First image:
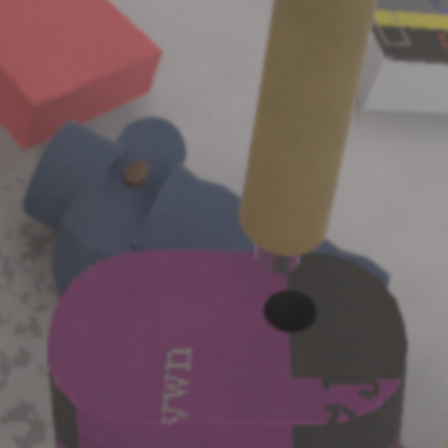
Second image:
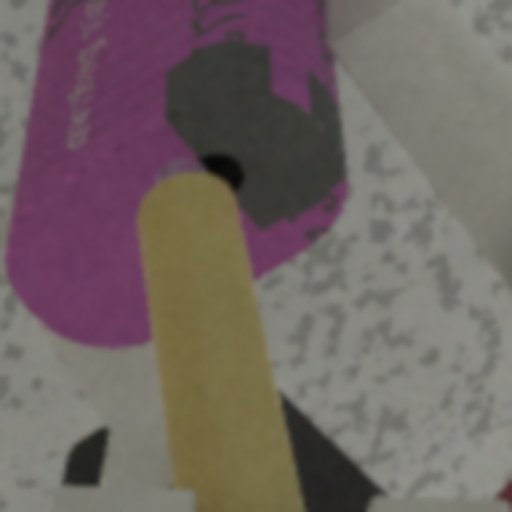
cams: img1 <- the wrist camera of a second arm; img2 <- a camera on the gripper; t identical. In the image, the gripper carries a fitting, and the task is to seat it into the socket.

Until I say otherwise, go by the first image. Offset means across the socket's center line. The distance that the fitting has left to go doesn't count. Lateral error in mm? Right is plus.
-1.3 mm

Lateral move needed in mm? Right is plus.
1.3 mm

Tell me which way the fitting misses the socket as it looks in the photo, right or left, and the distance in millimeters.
Left, 1.3 millimeters

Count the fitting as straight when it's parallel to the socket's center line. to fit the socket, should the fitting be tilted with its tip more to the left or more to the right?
right

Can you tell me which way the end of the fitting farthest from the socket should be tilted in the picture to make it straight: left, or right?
Left

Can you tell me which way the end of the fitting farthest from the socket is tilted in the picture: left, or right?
Right

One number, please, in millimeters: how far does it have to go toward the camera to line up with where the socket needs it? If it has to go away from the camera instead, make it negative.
+3.4 mm

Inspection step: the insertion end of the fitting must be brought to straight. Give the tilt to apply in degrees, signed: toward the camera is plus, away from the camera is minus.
4°

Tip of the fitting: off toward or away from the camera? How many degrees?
Away, 4°

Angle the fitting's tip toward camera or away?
toward
